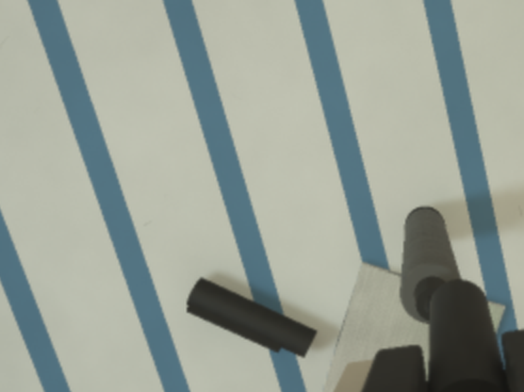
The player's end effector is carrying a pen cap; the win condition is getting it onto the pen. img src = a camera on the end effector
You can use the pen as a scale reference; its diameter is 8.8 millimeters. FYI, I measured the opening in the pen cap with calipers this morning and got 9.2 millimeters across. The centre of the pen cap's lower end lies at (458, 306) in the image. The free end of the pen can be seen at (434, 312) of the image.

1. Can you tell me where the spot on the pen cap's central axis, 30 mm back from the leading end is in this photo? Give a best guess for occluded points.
(465, 363)
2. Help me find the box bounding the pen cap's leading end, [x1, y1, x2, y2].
[429, 278, 488, 334]
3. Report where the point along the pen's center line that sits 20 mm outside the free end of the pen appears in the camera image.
(437, 342)
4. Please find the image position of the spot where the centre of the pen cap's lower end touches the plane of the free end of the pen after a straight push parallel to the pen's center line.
(457, 299)
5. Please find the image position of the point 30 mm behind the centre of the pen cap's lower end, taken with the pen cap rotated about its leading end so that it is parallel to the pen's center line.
(470, 355)
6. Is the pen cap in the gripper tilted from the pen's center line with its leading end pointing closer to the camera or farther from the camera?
closer
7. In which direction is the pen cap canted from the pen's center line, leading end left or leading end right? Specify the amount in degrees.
right, 2°
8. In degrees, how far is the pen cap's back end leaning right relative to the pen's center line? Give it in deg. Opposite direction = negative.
-2
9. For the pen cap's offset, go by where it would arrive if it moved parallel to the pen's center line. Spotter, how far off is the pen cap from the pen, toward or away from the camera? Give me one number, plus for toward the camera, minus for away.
+2.1 mm
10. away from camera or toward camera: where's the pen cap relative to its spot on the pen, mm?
toward camera, 2.1 mm
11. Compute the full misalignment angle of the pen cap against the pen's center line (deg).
3°
